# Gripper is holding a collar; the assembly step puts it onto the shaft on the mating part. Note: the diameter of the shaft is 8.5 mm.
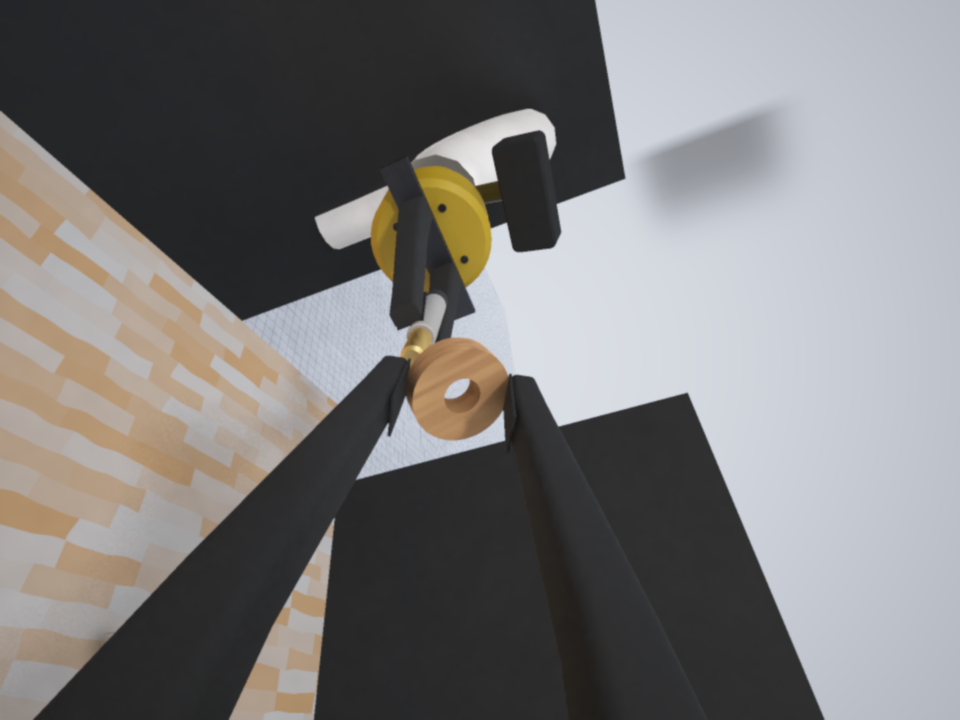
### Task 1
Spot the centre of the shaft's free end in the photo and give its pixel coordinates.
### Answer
(412, 358)
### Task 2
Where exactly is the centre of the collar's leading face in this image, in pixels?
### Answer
(452, 382)
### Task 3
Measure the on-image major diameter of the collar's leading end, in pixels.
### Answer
97
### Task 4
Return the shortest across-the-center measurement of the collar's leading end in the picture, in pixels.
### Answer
82
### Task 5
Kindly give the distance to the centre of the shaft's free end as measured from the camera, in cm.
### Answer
16.9 cm
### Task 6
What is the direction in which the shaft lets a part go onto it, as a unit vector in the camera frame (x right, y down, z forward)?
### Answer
[0.02, -0.35, 0.94]
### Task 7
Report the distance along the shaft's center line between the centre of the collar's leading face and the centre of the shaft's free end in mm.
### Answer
14.6 mm
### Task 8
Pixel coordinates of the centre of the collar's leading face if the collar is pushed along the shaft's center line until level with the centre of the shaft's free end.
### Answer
(455, 365)
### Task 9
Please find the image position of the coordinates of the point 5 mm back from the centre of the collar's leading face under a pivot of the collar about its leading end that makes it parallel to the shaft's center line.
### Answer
(451, 389)
